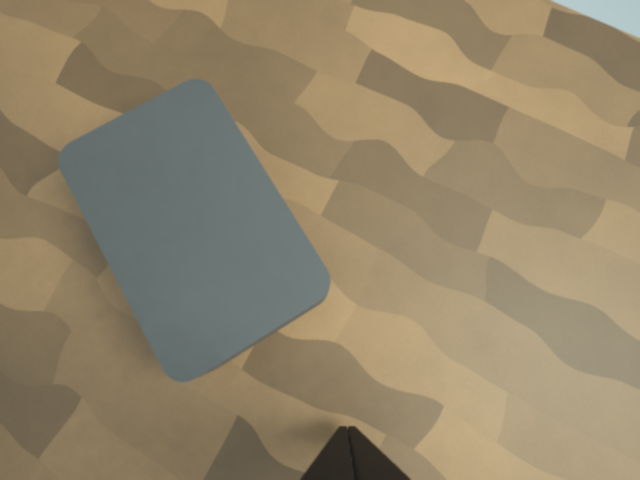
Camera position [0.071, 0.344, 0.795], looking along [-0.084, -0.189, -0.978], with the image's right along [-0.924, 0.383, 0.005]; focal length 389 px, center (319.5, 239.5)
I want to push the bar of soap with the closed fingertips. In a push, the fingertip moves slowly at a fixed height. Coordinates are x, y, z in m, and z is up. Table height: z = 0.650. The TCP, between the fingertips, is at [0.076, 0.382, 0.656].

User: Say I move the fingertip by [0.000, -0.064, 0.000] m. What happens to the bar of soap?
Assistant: It slides, and turns counterclockwise by about 10° (seen from above).
